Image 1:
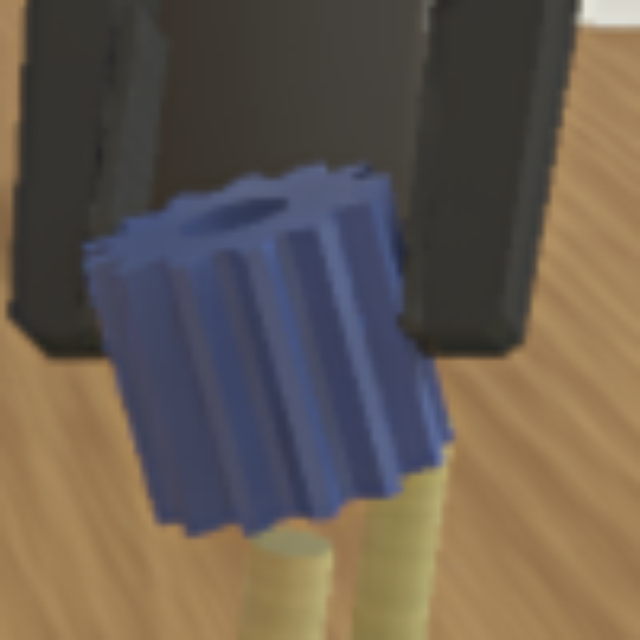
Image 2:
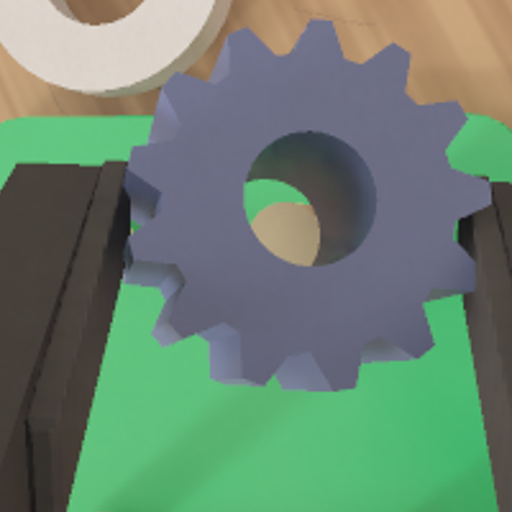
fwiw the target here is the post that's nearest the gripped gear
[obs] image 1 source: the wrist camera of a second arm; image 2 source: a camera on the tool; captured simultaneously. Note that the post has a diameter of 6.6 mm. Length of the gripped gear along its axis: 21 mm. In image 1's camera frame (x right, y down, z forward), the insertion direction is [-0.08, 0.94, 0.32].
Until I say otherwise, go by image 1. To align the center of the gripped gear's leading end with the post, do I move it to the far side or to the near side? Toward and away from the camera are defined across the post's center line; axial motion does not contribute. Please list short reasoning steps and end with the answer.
Leading end at [303, 476], post at [291, 542]
Gap along the axis ≈ 5.7 mm
Pushed straight on, it lands at [294, 545]
Its miss has a component of 2.8 px to the near side
Scale that way ≈ 4.07 px/mm
Offset = 2.8 / 4.07 = 0.7 mm
Answer: Far side
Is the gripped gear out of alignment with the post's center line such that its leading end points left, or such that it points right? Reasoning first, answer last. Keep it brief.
Leading end at [303, 476]
20 mm back along its center line: [238, 234]
If it were straight, that would be at [334, 227]
The difference has a component of 94.9 px left
At about 13.24 px/mm, that's 94.9 / 13.24 = 7.2 mm
Its back end leans asin(7.2 / 20) = 21° that way, so its leading end points right
Answer: Right
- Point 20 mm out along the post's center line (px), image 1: [323, 296]
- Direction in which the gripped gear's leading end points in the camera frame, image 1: [0.28, 0.92, 0.27]
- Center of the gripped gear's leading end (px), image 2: [266, 233]
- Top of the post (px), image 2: [285, 241]
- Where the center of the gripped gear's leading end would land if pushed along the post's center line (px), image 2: [281, 234]
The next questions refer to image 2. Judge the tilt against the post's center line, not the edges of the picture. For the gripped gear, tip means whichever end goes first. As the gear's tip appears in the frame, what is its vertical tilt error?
Tip tilted down
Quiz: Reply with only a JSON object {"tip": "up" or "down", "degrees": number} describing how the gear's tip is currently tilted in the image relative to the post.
{"tip": "down", "degrees": 6}
